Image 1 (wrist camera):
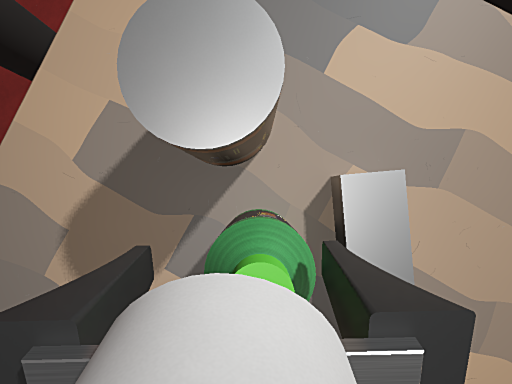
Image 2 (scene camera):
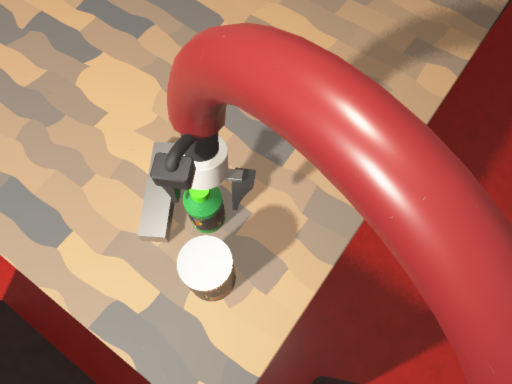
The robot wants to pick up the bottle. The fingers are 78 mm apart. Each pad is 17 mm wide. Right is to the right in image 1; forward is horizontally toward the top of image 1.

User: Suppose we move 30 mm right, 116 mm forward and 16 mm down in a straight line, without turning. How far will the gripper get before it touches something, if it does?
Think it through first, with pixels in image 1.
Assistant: Path of the gripper's tip: [237, 259] to [298, 24]
Height above the table: 103 mm to 88 mm
After 48 mm, a finger hits the can at [178, 146].
Answer: About 48 mm
